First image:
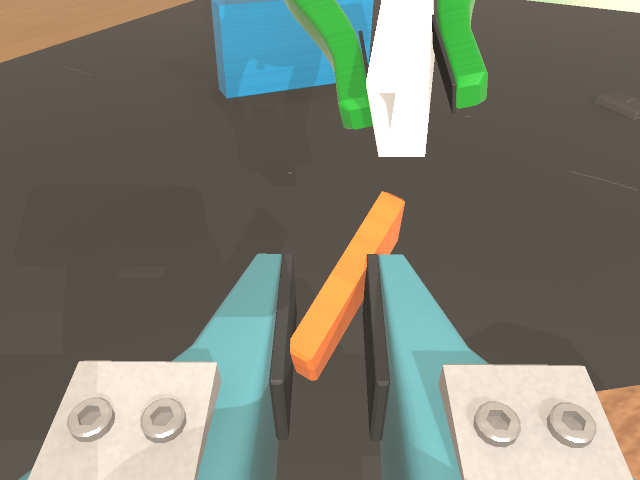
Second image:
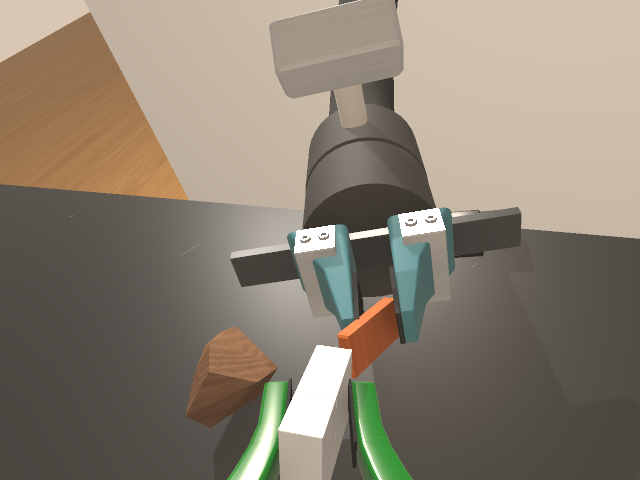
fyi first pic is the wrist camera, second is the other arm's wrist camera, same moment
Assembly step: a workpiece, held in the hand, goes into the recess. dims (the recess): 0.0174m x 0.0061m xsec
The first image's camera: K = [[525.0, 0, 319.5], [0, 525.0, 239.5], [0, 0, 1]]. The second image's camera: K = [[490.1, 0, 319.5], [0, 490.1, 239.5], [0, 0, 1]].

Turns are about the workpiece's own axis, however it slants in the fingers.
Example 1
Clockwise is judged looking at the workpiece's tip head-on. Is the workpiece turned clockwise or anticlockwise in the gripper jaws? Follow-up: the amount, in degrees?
2 degrees clockwise
